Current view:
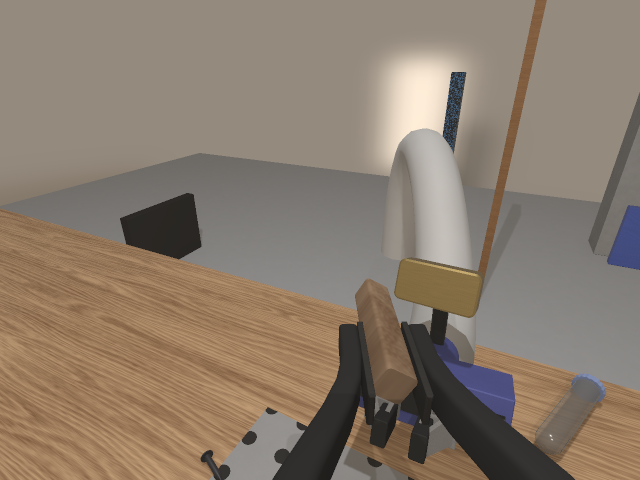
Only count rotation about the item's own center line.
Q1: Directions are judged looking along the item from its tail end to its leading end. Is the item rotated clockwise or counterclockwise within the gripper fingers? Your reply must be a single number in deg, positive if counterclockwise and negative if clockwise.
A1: -30
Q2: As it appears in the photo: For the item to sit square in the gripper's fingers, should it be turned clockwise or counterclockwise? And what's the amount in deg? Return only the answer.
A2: Counterclockwise, 30°
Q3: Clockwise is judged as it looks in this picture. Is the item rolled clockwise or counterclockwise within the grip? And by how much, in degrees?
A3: Clockwise, 30°
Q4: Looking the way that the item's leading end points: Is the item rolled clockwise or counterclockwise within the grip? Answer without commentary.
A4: Clockwise
